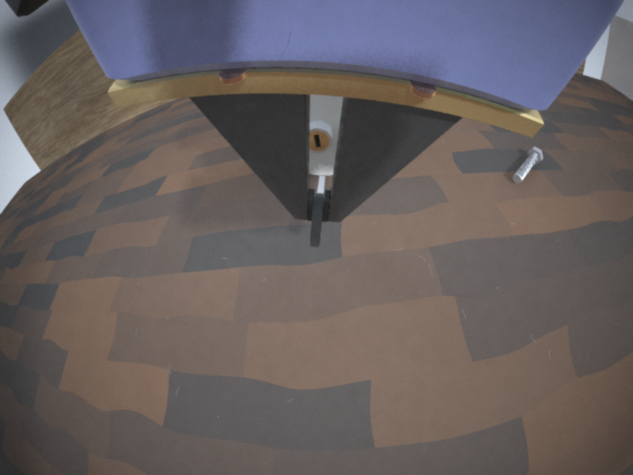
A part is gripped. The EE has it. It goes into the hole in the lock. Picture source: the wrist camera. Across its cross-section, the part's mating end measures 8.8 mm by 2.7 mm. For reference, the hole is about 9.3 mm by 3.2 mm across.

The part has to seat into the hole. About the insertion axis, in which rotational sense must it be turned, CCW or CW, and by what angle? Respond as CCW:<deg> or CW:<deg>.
CCW:12
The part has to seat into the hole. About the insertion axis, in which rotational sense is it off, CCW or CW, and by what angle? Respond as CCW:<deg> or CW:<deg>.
CW:12
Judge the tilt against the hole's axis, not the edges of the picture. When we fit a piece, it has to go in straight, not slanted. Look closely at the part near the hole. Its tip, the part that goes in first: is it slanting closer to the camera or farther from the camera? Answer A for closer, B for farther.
B
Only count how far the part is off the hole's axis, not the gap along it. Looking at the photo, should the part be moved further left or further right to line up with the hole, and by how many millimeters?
Further left, 4.6 mm
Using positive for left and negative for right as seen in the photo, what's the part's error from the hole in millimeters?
-4.6 mm
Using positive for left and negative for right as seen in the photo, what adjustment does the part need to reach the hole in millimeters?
+4.6 mm
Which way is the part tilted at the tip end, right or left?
Right
